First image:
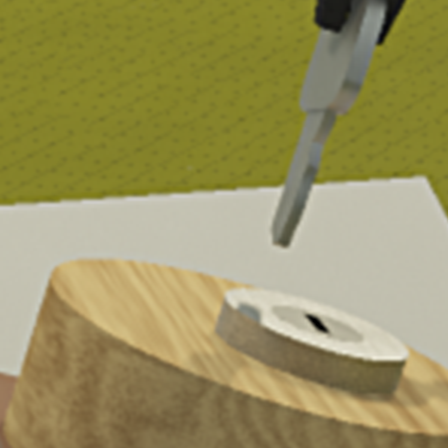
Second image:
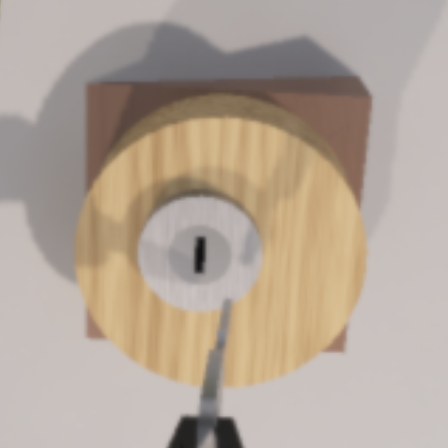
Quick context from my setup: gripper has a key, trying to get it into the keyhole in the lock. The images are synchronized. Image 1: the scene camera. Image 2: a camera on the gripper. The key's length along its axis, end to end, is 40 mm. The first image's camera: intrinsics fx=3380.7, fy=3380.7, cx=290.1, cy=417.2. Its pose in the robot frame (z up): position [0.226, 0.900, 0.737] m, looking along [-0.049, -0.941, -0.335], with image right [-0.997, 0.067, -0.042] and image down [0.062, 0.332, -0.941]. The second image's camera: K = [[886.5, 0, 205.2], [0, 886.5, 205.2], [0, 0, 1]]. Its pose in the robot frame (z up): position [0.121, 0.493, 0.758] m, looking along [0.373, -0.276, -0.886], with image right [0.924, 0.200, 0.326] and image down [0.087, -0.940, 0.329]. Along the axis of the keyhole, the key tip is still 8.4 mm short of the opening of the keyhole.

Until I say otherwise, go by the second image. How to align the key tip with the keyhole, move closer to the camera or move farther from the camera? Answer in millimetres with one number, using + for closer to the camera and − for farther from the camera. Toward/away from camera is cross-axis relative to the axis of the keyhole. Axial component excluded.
+7.4

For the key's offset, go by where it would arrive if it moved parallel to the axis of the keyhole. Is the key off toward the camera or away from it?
away

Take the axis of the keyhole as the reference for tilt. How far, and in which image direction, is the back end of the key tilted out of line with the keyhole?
5° to the left

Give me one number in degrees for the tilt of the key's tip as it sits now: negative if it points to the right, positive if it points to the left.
-5°

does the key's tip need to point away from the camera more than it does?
yes

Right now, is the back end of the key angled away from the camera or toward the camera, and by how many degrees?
Away from the camera, 17 degrees
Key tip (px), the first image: [280, 245]
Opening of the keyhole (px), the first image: [317, 324]
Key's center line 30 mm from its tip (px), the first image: [341, 55]
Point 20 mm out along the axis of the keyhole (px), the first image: [359, 197]
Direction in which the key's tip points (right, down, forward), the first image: [-0.31, 0.95, -0.07]
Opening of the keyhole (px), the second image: [200, 255]
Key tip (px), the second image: [228, 302]
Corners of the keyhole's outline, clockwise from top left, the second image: [195, 236], [206, 237], [204, 274], [193, 273]
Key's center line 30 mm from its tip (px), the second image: [211, 406]
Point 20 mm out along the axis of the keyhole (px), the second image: [196, 292]
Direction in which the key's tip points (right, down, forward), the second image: [0.13, -0.59, 0.80]
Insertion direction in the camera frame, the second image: [0.03, -0.33, 0.94]
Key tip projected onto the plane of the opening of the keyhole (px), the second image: [228, 286]
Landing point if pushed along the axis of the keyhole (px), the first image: [263, 298]
